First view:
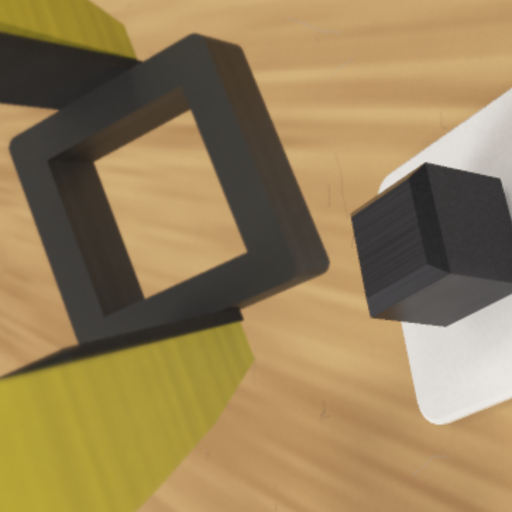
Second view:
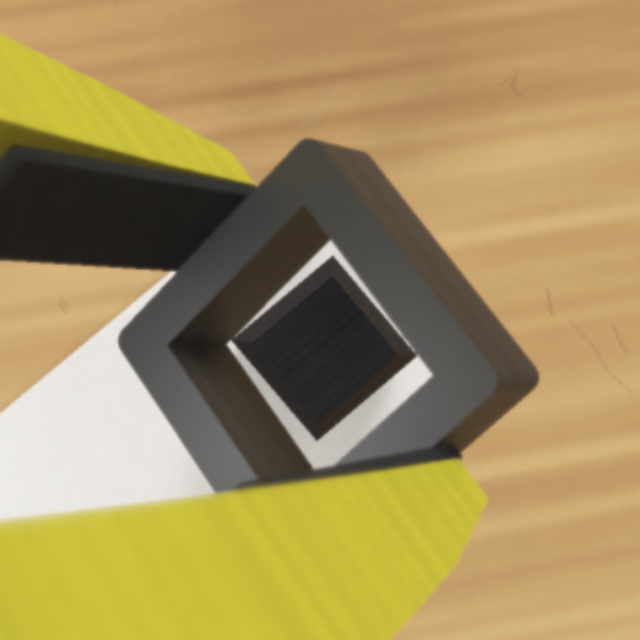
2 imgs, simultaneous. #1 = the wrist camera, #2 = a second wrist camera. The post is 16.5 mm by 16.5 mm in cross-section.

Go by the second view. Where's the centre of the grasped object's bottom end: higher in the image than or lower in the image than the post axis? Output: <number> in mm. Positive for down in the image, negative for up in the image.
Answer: 0
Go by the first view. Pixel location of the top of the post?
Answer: (386, 239)
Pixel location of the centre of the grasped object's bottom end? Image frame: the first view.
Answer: (184, 202)
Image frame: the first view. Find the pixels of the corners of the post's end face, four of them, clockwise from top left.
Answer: (350, 217), (408, 178), (427, 264), (366, 299)
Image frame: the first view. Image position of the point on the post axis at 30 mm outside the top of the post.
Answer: (199, 208)
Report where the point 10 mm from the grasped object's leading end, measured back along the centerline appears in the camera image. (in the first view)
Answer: (142, 203)
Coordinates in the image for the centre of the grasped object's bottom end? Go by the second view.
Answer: (346, 357)
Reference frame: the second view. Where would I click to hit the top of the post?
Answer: (325, 348)
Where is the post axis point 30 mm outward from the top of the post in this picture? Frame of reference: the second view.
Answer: (344, 353)
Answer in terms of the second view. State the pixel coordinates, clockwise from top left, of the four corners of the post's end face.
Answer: (252, 342), (332, 275), (398, 354), (319, 421)
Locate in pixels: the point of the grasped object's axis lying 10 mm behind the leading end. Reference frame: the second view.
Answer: (293, 359)
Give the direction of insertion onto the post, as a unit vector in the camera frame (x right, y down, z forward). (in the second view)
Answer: [-0.09, -0.01, 1.00]
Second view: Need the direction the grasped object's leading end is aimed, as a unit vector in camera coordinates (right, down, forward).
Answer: [0.48, -0.01, 0.88]
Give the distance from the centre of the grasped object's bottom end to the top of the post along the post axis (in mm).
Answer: 32
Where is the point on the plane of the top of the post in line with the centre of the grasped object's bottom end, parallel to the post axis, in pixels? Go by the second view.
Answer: (326, 351)
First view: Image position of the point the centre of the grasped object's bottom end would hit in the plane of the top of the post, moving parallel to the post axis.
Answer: (387, 237)
